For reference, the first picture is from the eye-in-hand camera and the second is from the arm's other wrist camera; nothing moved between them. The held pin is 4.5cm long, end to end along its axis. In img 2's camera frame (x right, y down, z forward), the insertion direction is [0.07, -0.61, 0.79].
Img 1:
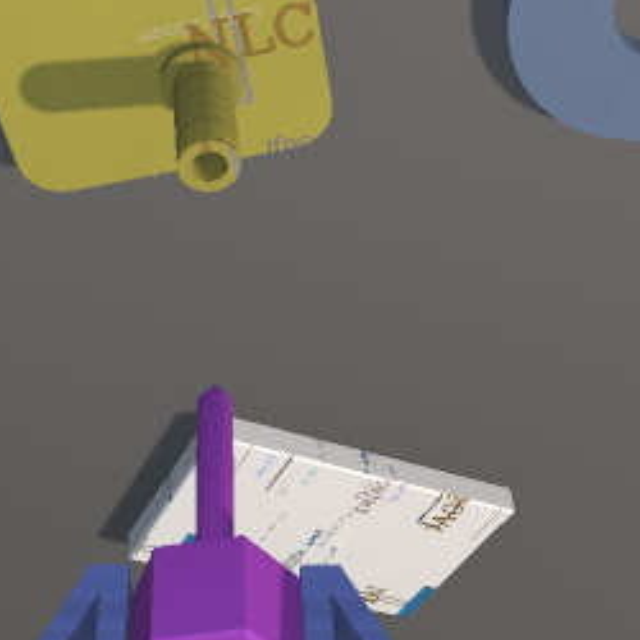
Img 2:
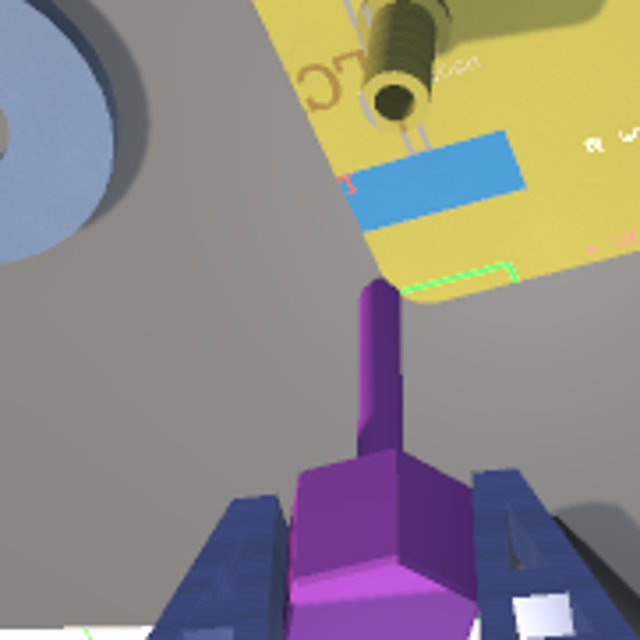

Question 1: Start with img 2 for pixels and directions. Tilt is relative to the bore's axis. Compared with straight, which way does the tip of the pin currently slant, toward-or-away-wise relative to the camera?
Toward the camera
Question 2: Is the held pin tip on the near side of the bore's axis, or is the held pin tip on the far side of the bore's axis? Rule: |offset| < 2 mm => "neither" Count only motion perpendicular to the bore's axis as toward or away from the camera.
near side
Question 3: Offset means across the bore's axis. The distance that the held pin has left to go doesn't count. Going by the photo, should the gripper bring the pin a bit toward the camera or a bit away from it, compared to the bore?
A bit away from the camera, 2.4 mm.
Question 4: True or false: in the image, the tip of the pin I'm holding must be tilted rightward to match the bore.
True
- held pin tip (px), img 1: (214, 388)
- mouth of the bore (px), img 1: (209, 166)
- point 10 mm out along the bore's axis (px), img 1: (212, 211)
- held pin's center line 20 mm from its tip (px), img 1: (214, 505)
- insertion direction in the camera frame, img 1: [-0.05, -0.74, 0.67]
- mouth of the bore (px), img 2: (394, 102)
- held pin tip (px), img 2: (380, 280)
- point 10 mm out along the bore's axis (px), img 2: (389, 143)
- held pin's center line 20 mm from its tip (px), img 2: (380, 415)
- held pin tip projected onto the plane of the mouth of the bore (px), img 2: (402, 87)
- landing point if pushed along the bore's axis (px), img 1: (199, 178)
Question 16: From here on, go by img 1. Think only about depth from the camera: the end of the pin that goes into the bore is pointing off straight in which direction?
Away from the camera
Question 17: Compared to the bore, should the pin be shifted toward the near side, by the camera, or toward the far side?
Toward the near side, 2.1 mm.
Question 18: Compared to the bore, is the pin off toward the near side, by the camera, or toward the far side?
Toward the far side, 2.1 mm.
